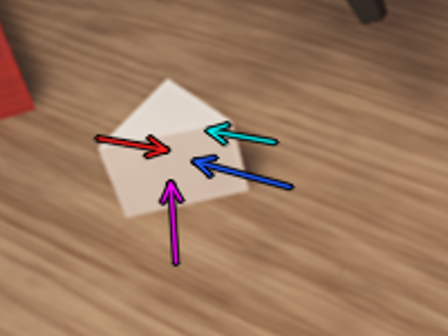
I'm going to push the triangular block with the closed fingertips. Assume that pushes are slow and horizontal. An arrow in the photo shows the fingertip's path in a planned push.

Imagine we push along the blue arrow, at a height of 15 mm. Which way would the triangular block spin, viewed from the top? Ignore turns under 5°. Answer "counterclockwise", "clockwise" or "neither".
counterclockwise
